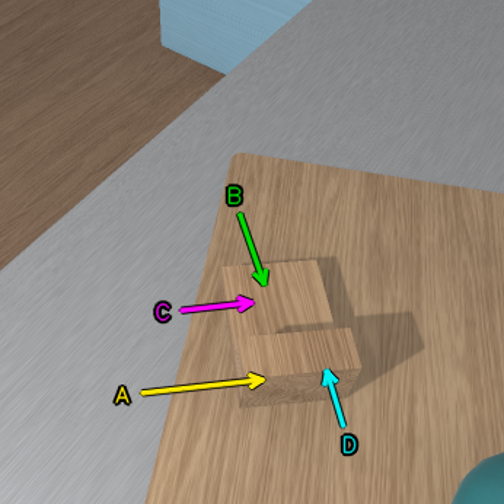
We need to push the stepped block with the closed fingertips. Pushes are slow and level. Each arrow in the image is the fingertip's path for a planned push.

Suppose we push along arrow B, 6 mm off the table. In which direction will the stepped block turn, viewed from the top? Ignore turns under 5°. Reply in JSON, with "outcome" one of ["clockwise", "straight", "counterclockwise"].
{"outcome": "straight"}

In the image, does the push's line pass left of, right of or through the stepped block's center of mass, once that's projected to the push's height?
Through it

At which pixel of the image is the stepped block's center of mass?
(285, 339)

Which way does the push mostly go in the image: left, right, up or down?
down
